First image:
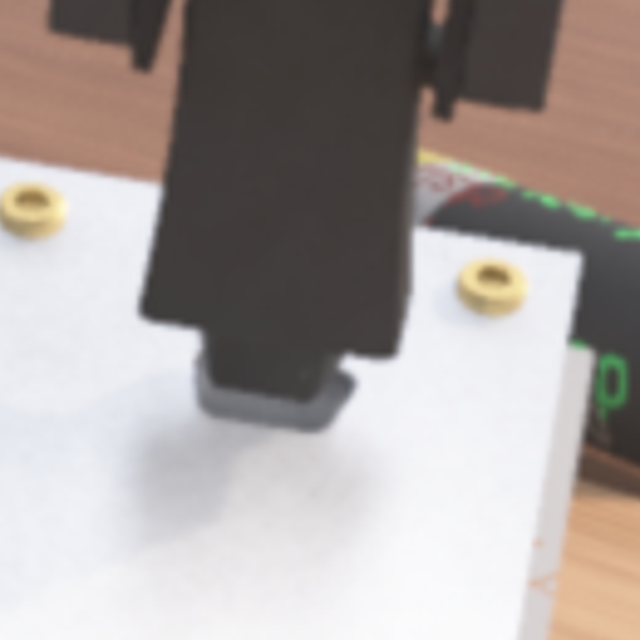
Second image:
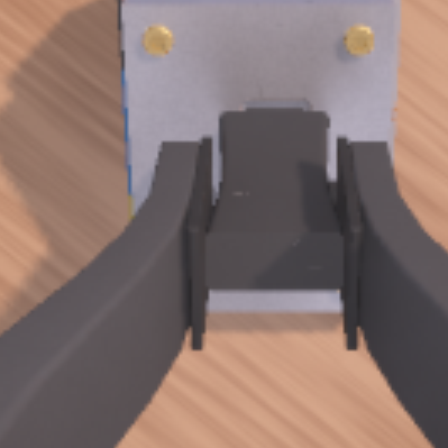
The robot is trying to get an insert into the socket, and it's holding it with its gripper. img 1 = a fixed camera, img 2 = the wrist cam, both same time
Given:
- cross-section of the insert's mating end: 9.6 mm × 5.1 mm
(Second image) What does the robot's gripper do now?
It's lined up and straight, so slide it straight in.
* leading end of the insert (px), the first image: (266, 372)
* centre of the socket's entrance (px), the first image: (269, 391)
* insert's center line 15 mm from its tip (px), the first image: (287, 193)
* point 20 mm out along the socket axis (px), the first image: (297, 152)
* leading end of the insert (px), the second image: (274, 122)
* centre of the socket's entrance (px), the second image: (276, 119)
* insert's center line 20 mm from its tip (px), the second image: (274, 172)
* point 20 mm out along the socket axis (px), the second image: (276, 168)
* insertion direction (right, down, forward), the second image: [0.00, -0.41, 0.91]
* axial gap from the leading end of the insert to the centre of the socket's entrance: 1.5 mm
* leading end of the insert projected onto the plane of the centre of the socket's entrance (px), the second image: (274, 118)
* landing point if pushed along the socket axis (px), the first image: (264, 389)
